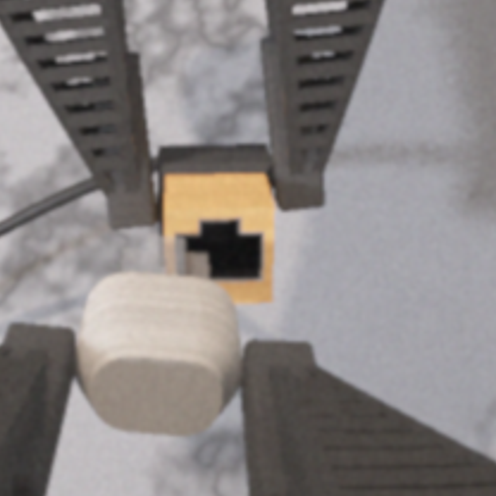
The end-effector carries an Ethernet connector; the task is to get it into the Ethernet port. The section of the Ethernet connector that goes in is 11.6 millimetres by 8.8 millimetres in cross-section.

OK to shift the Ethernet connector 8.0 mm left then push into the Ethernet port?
Not yet. That move goes the wrong way. Twist the Ethernet connector 6° counterclockwise, as seen from its tail end. Move the Ethernet connector 8.0 mm right. Then slide it straight in.
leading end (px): (163,271)
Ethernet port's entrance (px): (219,257)
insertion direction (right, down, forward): [0.04, -0.18, 0.98]
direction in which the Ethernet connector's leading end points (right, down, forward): [0.04, -0.18, 0.98]
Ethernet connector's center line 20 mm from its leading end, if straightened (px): (159,340)
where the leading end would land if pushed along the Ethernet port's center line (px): (163,259)
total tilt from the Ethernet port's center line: 0°
